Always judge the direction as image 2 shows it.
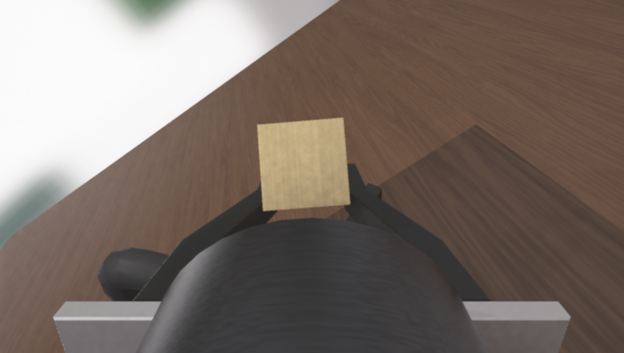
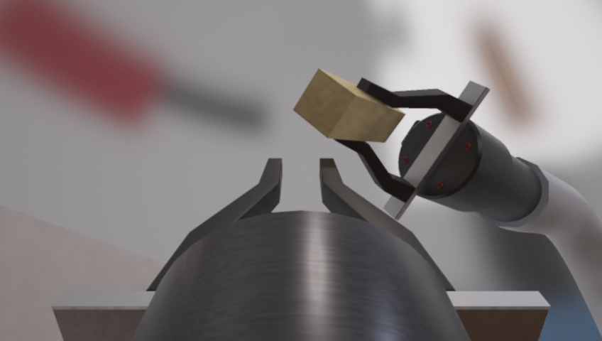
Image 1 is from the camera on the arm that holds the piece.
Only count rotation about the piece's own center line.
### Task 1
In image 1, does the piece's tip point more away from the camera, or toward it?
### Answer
Away
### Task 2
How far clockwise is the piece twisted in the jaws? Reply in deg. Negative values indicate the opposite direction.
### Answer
4
